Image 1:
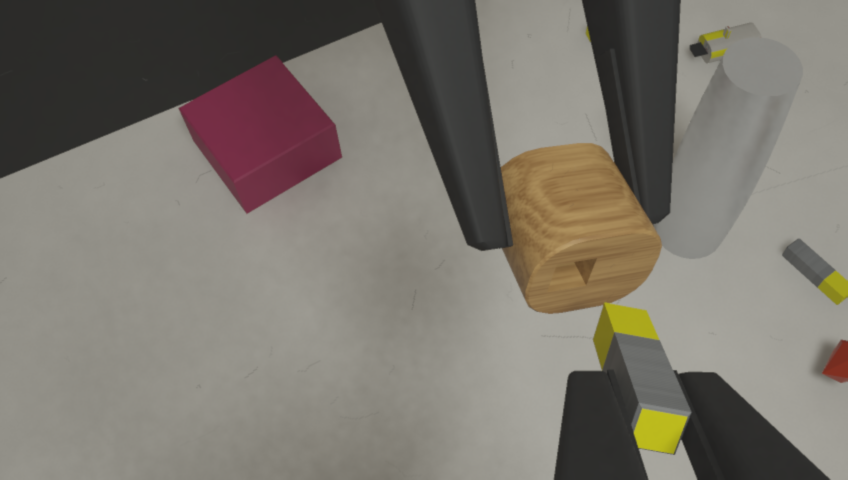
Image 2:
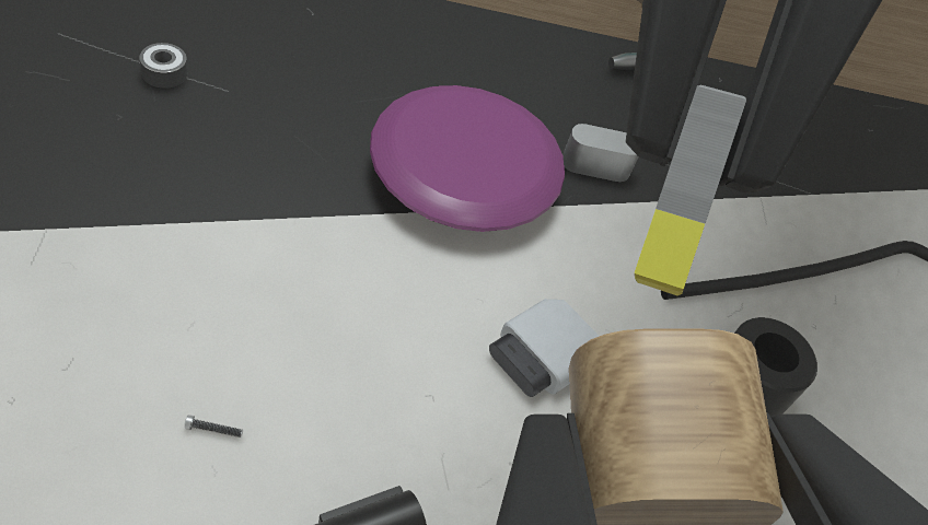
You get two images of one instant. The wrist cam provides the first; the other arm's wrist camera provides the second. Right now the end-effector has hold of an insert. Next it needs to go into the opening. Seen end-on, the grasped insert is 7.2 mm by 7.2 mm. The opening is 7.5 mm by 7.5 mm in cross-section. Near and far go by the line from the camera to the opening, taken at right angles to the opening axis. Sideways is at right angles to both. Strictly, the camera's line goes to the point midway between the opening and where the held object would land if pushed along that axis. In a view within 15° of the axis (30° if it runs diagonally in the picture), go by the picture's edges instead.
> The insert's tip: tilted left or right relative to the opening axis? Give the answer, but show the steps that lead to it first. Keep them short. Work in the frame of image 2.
Tip at [657, 286]
20 mm back along its center line: [700, 157]
If it were straight, that would be at [643, 173]
The difference has a component of 57.6 px right
At about 6.83 px/mm, that's 57.6 / 6.83 = 8.4 mm
Its rear end leans asin(8.4 / 20) = 25° that way, so its tip points left
=> Left
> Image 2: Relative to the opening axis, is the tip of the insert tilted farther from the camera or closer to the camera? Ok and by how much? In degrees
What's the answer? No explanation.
21° farther
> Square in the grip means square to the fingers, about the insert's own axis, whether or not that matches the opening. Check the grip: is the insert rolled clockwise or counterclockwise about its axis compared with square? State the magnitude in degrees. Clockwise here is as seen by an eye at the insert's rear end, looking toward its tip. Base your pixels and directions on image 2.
11° clockwise
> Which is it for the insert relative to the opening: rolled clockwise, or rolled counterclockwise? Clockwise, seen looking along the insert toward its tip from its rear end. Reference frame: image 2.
Clockwise
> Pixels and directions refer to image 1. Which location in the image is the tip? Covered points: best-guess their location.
[618, 323]
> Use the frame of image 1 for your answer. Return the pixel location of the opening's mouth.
[571, 275]
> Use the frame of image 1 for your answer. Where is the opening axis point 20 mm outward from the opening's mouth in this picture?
[620, 372]
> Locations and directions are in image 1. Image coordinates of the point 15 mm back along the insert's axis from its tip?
[636, 372]
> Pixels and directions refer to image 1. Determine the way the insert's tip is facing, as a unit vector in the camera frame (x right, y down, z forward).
[0.04, -0.40, 0.92]
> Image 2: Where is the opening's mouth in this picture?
[694, 356]
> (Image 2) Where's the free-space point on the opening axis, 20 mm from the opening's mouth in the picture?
[677, 233]
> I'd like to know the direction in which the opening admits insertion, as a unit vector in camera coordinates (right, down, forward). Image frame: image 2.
[0.00, 0.87, -0.49]
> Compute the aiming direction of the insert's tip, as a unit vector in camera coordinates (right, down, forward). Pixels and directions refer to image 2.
[-0.33, 0.94, -0.06]
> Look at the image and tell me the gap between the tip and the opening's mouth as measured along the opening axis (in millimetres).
11.1
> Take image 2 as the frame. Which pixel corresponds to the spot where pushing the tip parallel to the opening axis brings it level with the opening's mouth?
[665, 357]
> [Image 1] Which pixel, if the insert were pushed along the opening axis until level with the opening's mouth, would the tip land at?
[592, 272]
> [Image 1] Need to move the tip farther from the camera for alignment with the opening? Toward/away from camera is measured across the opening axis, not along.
No
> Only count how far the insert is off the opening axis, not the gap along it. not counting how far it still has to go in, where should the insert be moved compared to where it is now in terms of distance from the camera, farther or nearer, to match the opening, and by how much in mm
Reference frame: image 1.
nearer, 2.1 mm
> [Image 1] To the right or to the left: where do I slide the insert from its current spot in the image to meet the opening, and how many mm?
To the left, 3.3 mm
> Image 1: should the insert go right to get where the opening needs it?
no
